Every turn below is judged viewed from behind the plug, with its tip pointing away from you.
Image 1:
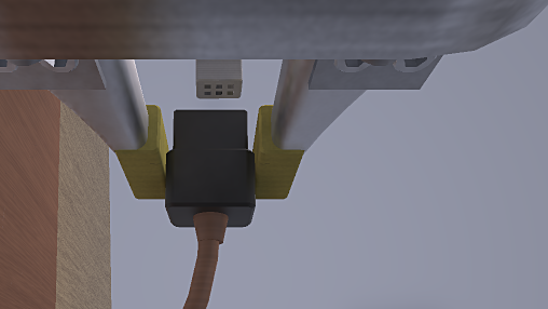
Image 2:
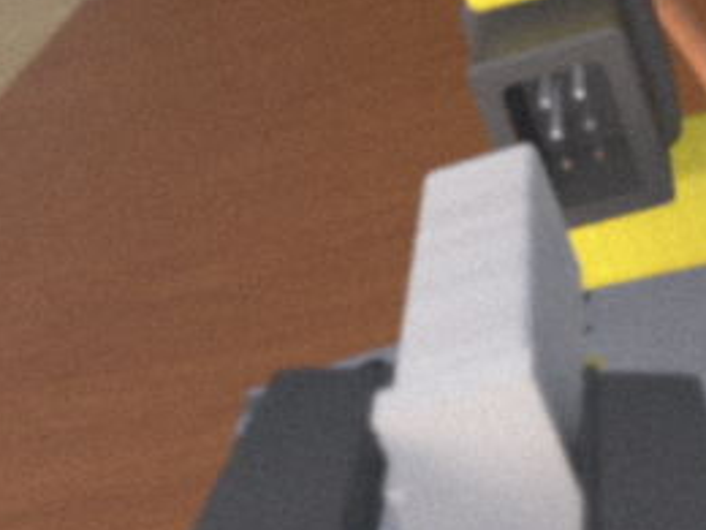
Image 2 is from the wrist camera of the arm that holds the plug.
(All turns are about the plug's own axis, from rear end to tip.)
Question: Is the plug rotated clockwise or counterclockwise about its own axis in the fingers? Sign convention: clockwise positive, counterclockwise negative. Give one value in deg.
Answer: -18.9
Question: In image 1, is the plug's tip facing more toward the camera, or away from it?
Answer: Toward
